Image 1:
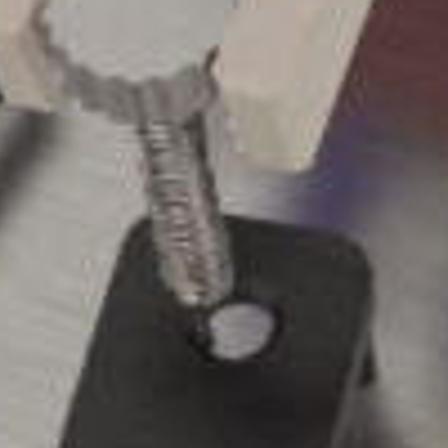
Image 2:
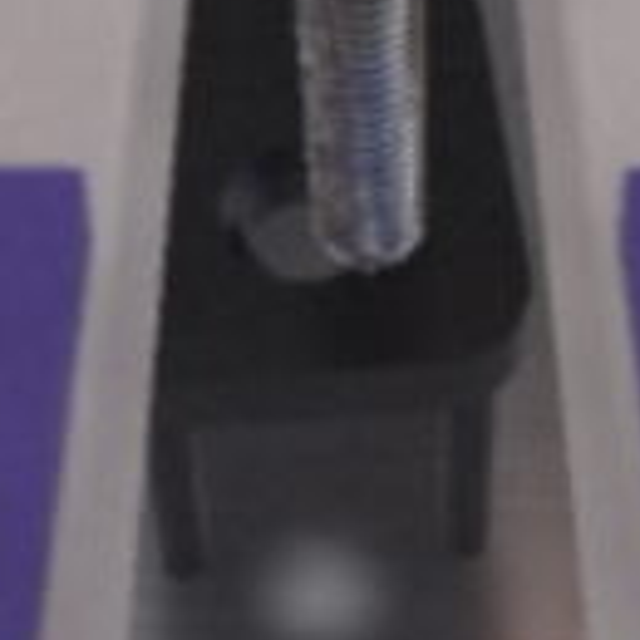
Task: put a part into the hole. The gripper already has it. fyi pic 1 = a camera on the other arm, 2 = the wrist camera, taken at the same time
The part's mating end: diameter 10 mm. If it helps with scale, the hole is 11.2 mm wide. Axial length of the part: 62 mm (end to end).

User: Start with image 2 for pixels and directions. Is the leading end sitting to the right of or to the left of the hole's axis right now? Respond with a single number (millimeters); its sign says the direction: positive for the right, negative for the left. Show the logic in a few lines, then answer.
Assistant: Leading end at (368, 221), hole at (303, 208)
Gap along the axis ≈ 2.6 mm
Pushed straight in, it lands at (368, 239)
Its miss has a component of 64.7 px to the right
Scale that way ≈ 11.0 px/mm
Offset = 64.7 / 11.0 = 5.9 mm
Answer: 5.9
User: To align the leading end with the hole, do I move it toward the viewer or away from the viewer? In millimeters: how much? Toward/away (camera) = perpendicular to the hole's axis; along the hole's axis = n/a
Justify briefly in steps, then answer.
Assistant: Image 2: leading end at (368, 221), hole at (303, 208)
Image 1: leading end at (200, 279), hole at (233, 317)
Let g be the gap along the axis, d the offset away from image 2's camera, and s the offset to the right in image 2
s ≈ 5.9 mm
In image 2 it looks -1.4 mm out along the axis: 0.6 g + 0.8 d - 0.02 s = -1.4
In image 1 it looks 6.7 mm out along the axis: 0.47 g - 0.73 d + 0.49 s = 6.7
Solving: g = 2.6 mm, d = -3.5 mm
Answer: away, 3.5 mm
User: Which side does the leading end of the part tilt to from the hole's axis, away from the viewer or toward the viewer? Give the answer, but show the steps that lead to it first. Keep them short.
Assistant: If it were straight, the part would be seen about 37° from end-on
It's seen about 31° from end-on
Its tail end leans 37 - 31 = 6° toward the viewer, so its leading end points away from the viewer
Answer: away
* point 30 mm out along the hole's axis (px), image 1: (200, 217)
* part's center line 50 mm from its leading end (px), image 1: (155, 66)
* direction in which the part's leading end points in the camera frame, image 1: [-0.04, 0.46, 0.89]
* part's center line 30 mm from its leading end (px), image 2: (360, 14)
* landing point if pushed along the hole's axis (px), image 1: (202, 287)
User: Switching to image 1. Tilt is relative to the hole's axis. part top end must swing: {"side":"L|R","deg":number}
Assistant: {"side":"L","deg":4}
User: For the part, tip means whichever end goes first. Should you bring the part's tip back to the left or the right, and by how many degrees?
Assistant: The right, 4°
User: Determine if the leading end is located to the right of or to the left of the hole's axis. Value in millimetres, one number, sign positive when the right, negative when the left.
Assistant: -2.8
